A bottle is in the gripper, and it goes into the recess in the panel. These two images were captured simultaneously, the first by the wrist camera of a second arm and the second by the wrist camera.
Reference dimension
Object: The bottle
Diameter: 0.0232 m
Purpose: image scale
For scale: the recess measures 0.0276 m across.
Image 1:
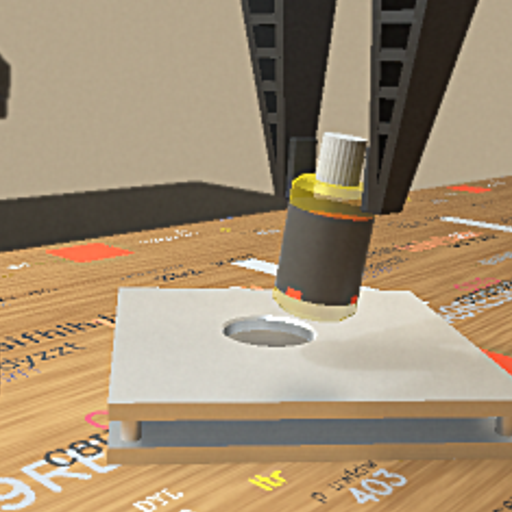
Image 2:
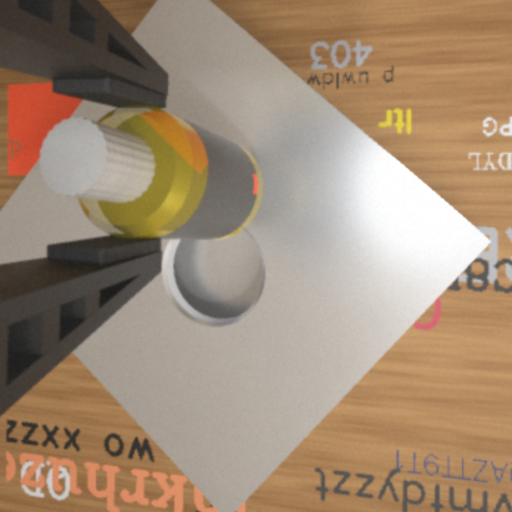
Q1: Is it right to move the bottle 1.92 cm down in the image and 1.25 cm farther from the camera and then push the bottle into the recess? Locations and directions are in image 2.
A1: Not yet. Tilt the bottle's rear end 7° down in the image, pivoting on its leading end. Then make that move, and slide it straight in.
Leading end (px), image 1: (313, 309)
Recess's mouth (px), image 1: (268, 330)
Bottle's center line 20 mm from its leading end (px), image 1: (326, 240)
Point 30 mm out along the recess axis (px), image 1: (274, 234)
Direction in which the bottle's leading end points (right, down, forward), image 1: [-0.15, 0.95, 0.26]
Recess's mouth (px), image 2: (212, 271)
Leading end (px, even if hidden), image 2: (219, 190)
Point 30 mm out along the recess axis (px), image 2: (151, 294)
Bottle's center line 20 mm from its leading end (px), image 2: (175, 180)
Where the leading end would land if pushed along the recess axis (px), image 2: (240, 190)
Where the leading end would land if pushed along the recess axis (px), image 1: (309, 354)
